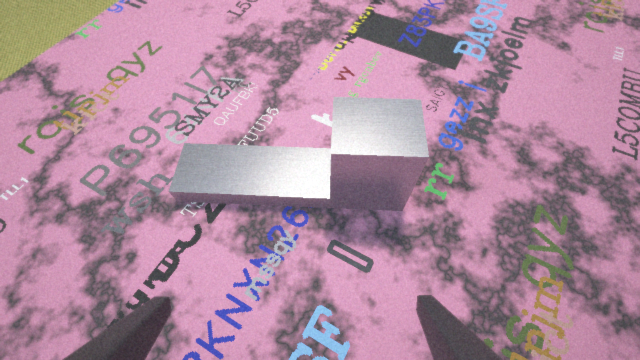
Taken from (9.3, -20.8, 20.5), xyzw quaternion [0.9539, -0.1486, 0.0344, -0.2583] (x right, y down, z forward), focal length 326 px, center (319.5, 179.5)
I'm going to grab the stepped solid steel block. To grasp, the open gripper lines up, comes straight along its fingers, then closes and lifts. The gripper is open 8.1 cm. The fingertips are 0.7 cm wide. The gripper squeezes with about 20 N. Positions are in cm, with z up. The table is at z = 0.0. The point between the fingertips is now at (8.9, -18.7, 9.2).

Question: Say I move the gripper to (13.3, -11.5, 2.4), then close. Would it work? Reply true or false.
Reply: false

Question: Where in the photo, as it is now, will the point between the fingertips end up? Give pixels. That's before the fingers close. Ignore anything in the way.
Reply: (340, 185)
